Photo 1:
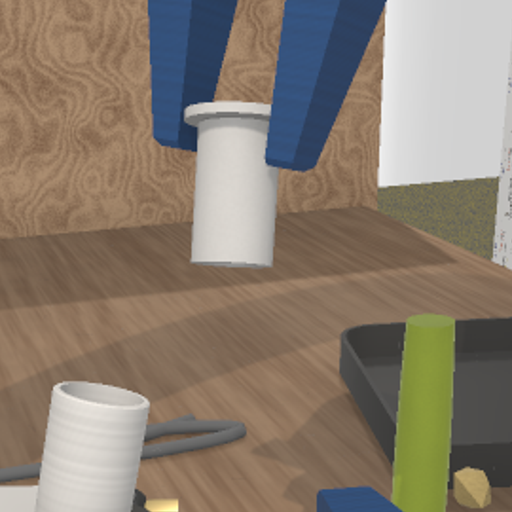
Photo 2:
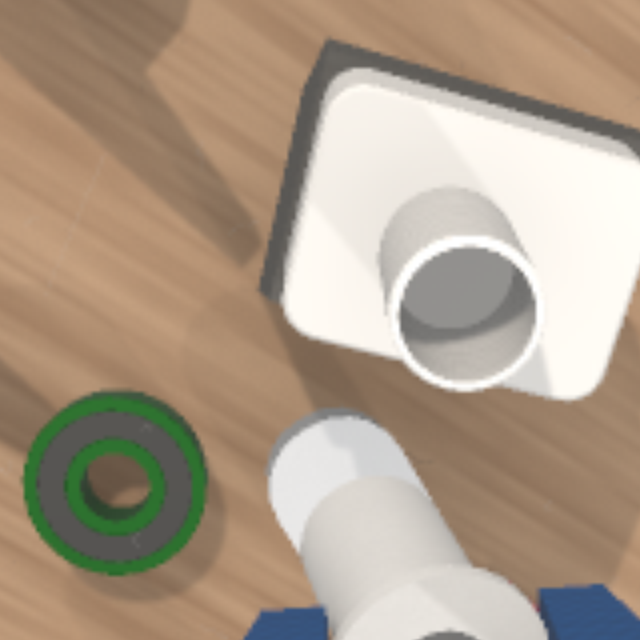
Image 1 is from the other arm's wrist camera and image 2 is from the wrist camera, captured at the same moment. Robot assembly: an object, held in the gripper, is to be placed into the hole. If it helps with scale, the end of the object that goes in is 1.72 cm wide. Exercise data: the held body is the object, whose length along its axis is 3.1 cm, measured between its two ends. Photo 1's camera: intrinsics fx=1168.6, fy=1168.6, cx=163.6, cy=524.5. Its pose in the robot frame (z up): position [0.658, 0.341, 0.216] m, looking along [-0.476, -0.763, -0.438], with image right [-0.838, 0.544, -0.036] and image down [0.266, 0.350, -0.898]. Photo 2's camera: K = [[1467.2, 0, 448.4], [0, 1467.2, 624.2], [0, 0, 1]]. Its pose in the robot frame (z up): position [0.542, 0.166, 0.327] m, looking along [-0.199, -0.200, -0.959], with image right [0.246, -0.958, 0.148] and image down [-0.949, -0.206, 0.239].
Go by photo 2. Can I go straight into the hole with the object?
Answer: No. Tilt the object's rear end 10 deg left and 4 deg to the near side, pivoting on its leading end. Shift the object 17 mm right and 15 mm to the near side. Then slide it straight in.
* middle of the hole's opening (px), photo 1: [102, 394]
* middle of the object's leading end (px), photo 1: [231, 264]
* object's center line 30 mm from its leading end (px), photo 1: [240, 116]
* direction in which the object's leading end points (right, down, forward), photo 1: [-0.05, 0.99, 0.16]
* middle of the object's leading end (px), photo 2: [372, 542]
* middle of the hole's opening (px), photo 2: [467, 315]
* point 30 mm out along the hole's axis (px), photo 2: [492, 390]
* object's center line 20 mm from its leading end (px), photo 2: [414, 624]
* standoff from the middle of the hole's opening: 31 mm
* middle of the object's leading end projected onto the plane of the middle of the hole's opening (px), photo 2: [364, 447]
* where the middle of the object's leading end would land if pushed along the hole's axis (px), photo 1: [204, 407]
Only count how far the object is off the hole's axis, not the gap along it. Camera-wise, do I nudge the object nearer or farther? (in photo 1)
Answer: nearer
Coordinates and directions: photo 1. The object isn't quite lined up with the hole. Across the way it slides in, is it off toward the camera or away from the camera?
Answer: away
